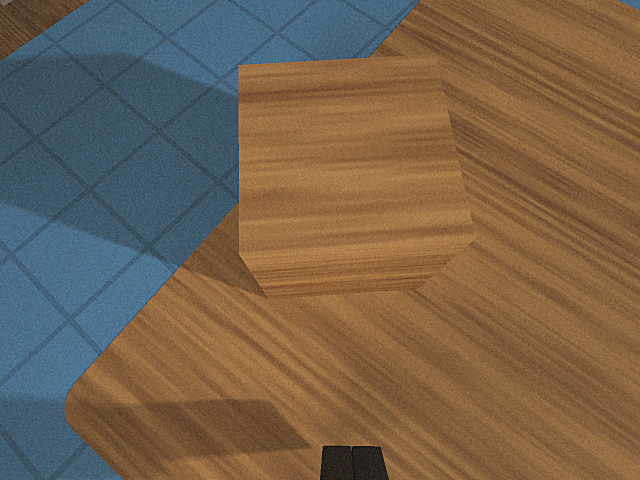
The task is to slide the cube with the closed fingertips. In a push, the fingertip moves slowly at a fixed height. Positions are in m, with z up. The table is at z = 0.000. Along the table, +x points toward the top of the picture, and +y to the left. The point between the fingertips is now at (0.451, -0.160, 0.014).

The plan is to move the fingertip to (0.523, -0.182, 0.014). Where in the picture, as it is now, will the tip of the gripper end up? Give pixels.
(407, 237)

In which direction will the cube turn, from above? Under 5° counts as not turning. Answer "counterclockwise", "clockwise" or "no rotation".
counterclockwise
